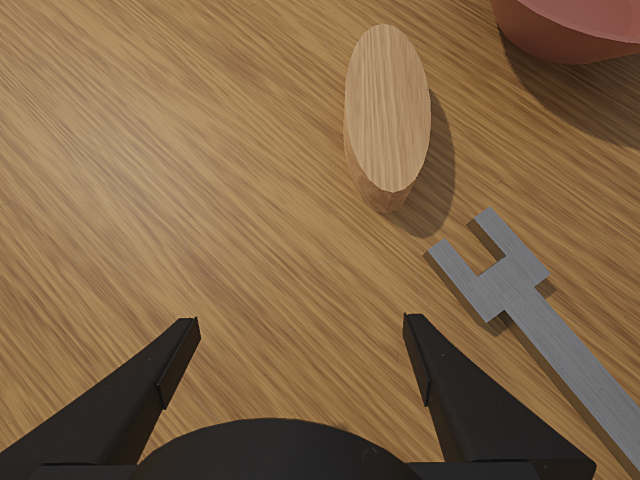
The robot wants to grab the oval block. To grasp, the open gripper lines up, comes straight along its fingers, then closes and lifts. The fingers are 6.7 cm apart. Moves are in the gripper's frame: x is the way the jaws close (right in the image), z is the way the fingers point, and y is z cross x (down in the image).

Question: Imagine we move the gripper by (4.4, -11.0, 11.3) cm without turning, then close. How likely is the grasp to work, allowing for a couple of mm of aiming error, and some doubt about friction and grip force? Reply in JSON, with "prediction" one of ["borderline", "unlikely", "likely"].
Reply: {"prediction": "unlikely"}

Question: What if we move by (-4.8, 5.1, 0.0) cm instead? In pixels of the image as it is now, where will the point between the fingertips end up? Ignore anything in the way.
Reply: (183, 438)

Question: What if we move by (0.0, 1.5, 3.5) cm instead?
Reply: (307, 305)

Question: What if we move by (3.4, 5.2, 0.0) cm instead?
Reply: (396, 436)
